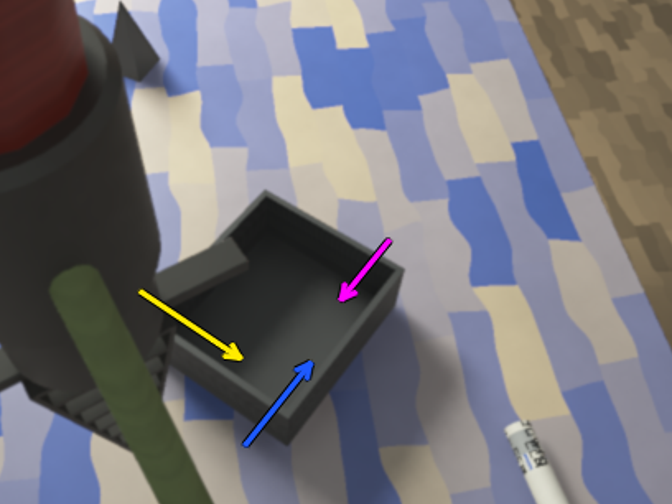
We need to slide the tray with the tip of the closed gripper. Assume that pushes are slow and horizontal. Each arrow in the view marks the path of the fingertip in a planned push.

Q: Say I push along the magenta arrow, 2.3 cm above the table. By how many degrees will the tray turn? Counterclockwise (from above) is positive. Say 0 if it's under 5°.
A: -14
